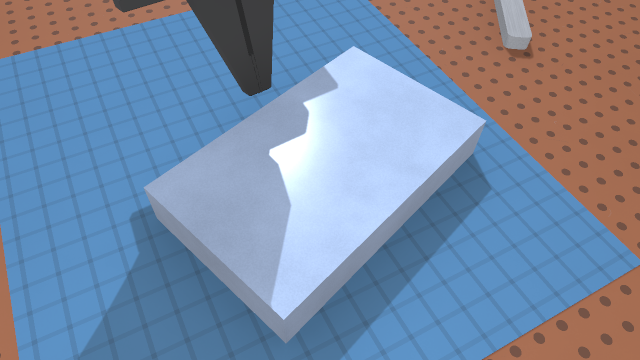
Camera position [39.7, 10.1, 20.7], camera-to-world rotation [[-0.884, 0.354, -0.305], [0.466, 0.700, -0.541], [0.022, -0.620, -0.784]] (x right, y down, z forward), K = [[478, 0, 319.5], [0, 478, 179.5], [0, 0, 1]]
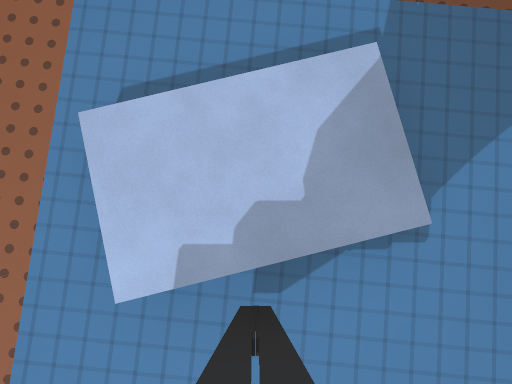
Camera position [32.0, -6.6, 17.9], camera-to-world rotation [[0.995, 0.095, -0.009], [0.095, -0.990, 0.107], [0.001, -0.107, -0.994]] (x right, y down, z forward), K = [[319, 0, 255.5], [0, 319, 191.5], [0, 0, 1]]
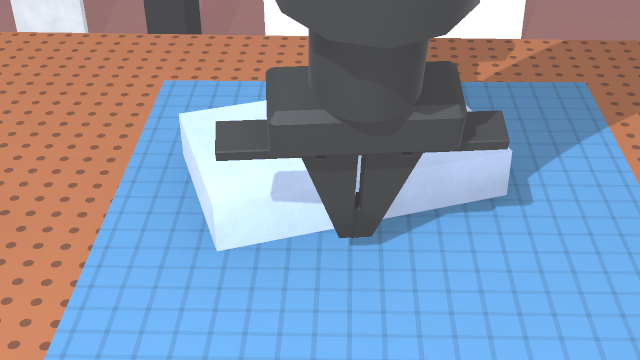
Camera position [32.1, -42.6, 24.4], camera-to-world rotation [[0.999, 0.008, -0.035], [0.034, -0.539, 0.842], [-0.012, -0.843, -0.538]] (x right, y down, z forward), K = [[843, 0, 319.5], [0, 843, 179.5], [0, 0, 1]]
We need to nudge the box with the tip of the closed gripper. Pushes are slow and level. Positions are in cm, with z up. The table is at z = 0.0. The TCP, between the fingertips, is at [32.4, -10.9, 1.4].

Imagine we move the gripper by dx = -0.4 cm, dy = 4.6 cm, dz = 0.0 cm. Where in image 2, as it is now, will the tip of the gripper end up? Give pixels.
[257, 220]

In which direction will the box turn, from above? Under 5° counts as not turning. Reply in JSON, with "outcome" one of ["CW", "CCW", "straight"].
{"outcome": "straight"}
